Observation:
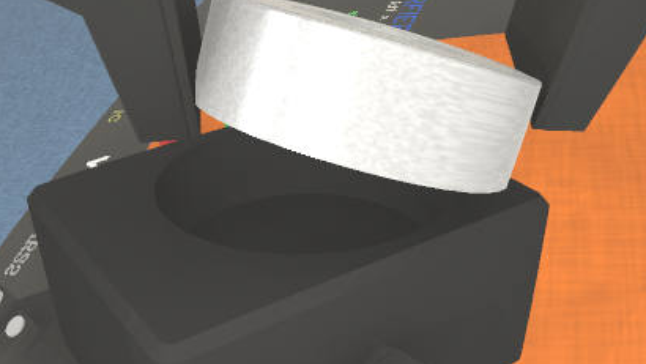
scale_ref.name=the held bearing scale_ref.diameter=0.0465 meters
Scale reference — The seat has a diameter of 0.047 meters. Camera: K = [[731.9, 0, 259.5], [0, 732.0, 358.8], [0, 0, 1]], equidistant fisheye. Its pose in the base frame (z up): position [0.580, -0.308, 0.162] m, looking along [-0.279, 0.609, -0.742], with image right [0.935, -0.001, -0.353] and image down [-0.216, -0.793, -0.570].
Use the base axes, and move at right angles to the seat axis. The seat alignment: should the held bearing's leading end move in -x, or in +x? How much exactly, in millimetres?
-x, 7.0 mm

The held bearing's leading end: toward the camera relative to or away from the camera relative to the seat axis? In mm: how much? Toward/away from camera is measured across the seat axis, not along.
toward, 6.2 mm

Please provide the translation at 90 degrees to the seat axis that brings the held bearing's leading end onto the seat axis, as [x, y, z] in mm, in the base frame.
[-7.0, 6.5, 0.7]

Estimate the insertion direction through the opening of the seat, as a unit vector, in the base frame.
[-0.29, -0.22, -0.93]

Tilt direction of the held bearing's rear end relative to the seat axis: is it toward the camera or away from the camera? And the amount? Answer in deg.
away, 11 deg

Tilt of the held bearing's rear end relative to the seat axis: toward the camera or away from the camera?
away

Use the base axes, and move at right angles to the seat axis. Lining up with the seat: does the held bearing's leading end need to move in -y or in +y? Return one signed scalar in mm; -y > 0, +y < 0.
-6.5

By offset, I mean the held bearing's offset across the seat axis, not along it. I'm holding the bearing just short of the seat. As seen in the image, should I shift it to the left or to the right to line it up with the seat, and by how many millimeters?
To the left, 7.3 mm

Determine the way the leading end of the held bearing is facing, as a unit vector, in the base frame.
[-0.53, -0.36, -0.77]

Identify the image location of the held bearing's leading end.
(352, 129)

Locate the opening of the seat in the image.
(303, 175)

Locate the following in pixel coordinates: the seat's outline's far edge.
(306, 121)

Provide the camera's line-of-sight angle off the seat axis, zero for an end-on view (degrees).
64 deg

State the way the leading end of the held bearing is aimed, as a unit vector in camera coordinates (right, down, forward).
[-0.23, 0.84, 0.50]

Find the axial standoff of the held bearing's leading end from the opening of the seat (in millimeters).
10.3 mm

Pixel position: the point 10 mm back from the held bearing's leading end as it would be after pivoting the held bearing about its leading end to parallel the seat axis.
(352, 63)

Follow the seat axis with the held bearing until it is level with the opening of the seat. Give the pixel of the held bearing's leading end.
(351, 193)
